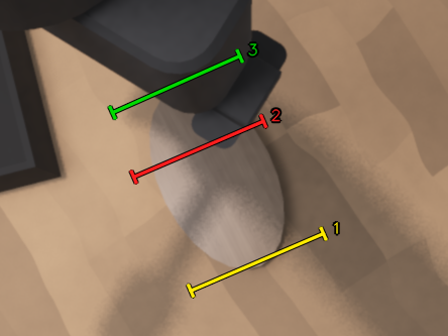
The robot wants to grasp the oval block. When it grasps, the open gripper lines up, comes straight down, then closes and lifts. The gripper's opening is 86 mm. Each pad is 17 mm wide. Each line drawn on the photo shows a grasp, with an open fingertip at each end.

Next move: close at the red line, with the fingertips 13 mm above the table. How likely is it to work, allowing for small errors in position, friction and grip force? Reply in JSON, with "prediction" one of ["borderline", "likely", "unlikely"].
{"prediction": "likely"}
